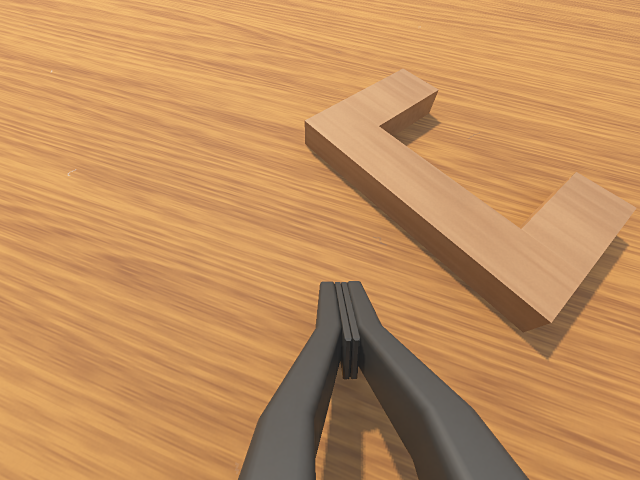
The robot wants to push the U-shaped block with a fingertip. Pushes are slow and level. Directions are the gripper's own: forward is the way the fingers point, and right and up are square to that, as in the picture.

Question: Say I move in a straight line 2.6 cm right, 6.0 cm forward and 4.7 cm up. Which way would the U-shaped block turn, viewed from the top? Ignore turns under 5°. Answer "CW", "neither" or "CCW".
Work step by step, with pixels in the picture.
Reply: The push goes from (340, 298) to (385, 138).
In the picture, it goes mostly up.
The center of mass is at (439, 180).
The push's line passes left of the center of mass.
Pushing up, left of the center of mass, turns it clockwise.
Answer: CW
